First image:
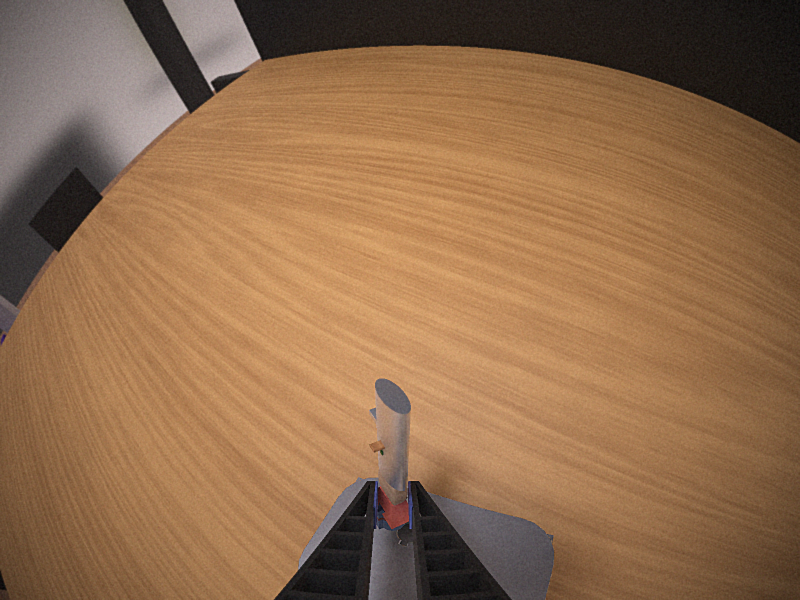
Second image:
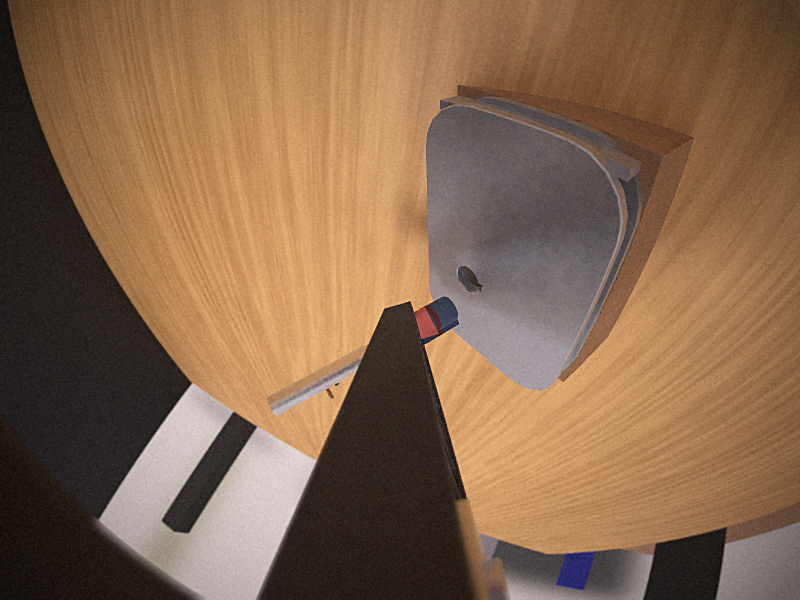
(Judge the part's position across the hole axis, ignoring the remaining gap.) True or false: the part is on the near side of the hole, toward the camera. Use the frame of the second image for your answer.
False

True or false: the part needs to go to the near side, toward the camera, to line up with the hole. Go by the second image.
True

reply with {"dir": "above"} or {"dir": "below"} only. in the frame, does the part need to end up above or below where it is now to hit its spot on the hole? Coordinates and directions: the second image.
{"dir": "above"}

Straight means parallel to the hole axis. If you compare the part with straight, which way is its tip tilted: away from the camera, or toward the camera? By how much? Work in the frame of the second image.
Toward the camera, 2.8 degrees

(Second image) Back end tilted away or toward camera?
away

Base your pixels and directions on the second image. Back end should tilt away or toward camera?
toward

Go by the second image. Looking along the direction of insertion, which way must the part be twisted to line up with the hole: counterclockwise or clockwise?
counterclockwise

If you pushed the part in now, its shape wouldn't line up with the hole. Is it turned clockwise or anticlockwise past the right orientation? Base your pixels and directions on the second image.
It's turned clockwise past it.

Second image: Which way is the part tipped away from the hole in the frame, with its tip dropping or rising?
dropping

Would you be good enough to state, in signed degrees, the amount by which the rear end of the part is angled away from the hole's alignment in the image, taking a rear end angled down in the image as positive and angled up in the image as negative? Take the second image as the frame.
-4.6°

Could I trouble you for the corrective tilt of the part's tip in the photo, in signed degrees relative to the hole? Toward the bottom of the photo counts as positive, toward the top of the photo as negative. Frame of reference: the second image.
-4.6°
